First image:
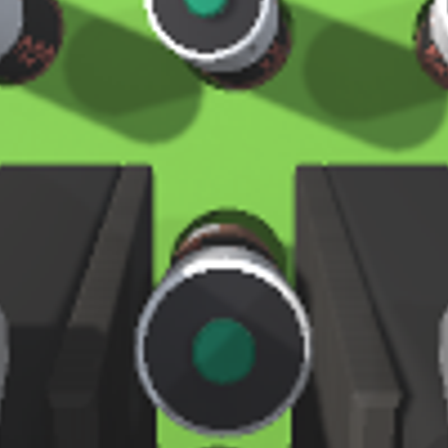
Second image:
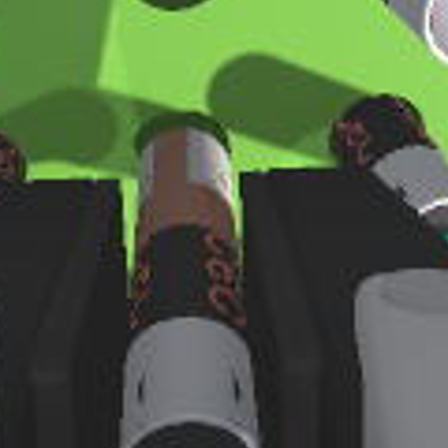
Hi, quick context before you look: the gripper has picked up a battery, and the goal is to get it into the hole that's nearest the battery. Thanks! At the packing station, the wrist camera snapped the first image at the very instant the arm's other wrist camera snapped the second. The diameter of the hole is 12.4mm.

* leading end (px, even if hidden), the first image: x=223, y=275
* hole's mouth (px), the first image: x=228, y=268
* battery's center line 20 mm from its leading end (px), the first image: x=223, y=299
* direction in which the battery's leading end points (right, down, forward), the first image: [0.00, 0.04, 1.00]
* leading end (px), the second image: x=184, y=166
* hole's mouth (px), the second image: x=180, y=154
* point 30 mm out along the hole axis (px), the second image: x=221, y=316
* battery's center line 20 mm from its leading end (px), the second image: x=186, y=270
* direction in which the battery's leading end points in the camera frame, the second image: [-0.01, -0.49, 0.87]
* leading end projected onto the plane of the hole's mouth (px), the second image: x=180, y=151
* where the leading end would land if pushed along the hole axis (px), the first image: x=227, y=272
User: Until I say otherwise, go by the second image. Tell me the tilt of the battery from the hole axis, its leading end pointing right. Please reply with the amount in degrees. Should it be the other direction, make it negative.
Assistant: 7
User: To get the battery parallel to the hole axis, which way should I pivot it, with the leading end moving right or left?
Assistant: left
